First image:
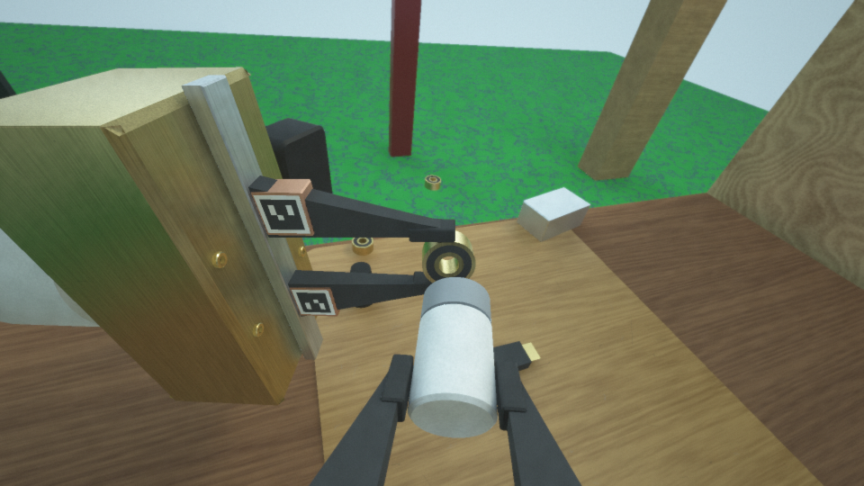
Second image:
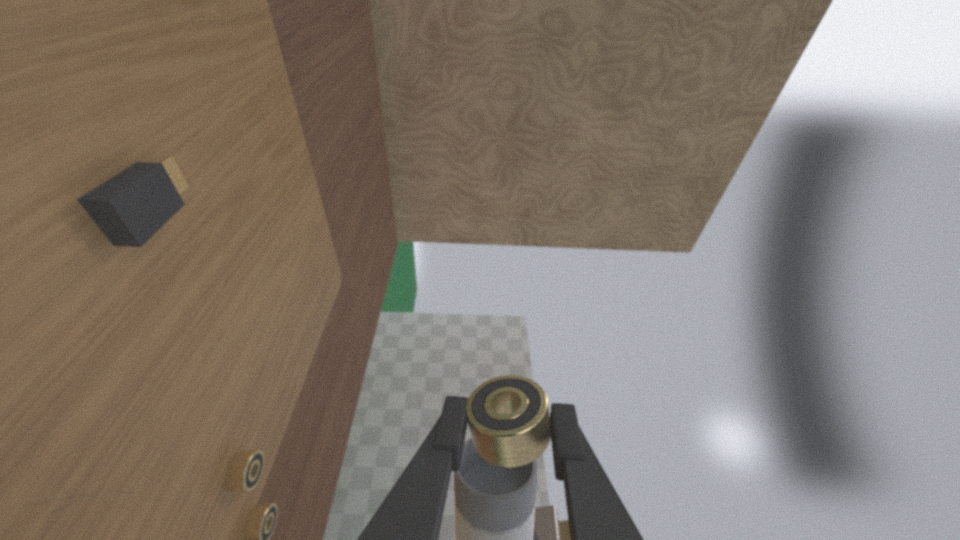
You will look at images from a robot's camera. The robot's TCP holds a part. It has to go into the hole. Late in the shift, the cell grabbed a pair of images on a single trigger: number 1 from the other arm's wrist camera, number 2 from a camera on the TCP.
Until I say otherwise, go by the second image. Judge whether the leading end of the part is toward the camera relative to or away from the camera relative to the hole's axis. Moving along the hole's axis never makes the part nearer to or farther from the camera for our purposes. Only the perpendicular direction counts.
Toward

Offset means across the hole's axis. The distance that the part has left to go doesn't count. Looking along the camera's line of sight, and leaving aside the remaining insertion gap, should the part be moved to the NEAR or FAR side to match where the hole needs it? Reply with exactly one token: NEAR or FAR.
FAR

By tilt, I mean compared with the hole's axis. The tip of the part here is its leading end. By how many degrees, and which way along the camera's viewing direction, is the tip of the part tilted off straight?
6° away from the camera

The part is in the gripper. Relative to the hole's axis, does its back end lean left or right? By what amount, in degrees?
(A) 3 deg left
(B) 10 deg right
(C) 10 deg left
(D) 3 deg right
C

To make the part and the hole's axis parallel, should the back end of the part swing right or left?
Right

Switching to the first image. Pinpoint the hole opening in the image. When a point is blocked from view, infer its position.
(456, 300)

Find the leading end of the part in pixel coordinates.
(449, 265)

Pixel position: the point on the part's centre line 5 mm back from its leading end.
(448, 258)

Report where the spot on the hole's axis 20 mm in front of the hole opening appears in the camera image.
(457, 261)

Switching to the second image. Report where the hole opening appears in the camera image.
(495, 461)

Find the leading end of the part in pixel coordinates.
(511, 431)

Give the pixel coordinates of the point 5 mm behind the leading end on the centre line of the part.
(508, 416)

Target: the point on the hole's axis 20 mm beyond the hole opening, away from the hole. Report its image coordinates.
(497, 399)

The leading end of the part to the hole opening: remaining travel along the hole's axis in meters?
0.0131 m

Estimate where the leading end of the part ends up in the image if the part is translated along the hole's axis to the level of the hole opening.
(509, 472)

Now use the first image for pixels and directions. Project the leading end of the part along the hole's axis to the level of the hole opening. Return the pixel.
(447, 291)

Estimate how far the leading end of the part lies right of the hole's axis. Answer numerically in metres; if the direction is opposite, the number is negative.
-0.0033

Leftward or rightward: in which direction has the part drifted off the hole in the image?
Leftward
